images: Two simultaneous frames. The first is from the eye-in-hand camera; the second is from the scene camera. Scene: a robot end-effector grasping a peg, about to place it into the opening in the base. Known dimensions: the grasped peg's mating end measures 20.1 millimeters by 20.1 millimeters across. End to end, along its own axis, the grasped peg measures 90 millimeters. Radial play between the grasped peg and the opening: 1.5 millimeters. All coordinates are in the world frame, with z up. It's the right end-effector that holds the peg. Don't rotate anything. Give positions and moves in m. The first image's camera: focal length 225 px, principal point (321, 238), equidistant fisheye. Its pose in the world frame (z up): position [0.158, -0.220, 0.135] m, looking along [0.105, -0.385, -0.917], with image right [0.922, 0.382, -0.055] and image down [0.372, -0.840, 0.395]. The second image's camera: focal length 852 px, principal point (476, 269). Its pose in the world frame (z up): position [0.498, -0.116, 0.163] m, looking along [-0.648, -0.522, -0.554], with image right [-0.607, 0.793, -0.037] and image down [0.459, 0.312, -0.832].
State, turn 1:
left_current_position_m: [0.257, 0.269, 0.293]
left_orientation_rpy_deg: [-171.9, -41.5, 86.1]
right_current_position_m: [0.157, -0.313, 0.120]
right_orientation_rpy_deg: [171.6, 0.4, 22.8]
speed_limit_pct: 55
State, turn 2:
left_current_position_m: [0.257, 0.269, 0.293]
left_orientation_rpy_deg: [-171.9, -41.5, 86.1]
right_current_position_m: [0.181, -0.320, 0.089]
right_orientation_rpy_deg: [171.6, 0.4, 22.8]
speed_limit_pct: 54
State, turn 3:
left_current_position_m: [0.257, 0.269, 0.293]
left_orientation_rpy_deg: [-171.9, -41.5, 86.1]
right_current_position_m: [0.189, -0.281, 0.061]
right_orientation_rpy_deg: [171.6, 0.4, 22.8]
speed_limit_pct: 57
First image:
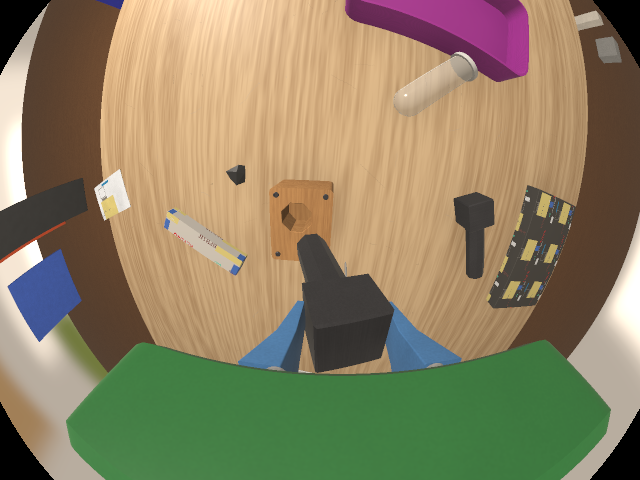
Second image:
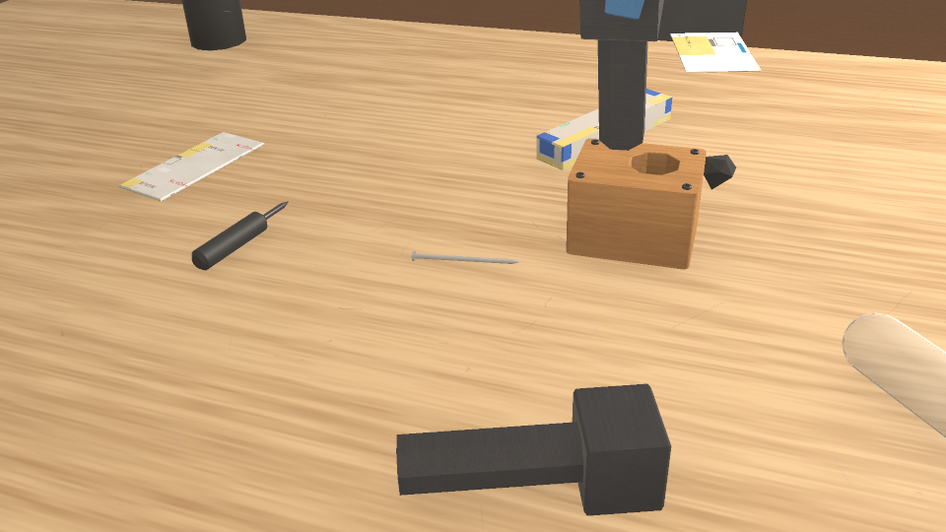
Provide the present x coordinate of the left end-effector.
0.257

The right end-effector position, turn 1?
[0.157, -0.313, 0.120]

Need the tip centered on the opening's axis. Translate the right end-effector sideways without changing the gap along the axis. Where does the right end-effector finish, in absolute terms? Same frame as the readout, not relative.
[0.171, -0.272, 0.061]
